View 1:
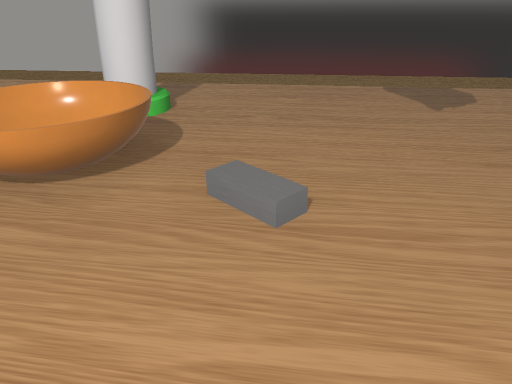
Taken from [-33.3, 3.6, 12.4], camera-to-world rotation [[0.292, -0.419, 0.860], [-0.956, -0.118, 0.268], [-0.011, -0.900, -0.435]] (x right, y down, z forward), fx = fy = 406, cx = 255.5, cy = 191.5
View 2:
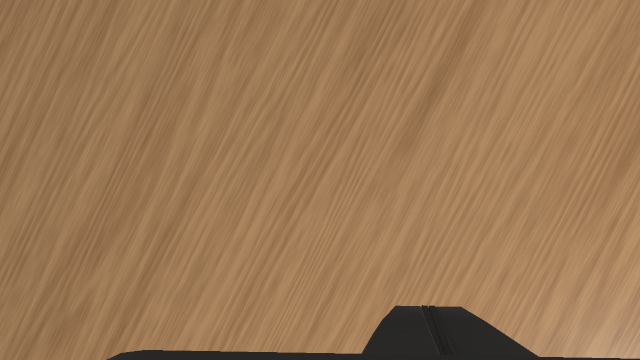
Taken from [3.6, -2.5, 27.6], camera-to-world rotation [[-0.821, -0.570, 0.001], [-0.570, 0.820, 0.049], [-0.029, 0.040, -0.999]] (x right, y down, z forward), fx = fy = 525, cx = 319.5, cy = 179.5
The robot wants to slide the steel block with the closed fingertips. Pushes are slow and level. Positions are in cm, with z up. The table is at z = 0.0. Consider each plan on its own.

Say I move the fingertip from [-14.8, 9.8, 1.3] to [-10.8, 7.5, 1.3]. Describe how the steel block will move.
It slides, and turns counterclockwise by about 40° (seen from above).

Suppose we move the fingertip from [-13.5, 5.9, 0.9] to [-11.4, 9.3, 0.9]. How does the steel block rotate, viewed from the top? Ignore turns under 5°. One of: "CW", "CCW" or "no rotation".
no rotation

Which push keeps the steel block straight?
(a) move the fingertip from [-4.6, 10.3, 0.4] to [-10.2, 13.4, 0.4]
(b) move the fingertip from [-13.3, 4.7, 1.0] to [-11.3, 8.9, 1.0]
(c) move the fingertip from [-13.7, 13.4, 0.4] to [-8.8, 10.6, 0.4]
(b)

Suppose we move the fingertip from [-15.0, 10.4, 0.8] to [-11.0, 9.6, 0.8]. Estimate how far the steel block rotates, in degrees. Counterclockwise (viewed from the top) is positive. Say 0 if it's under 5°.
21

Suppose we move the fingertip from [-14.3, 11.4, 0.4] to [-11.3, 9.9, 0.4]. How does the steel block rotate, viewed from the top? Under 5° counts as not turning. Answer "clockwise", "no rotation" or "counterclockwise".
counterclockwise
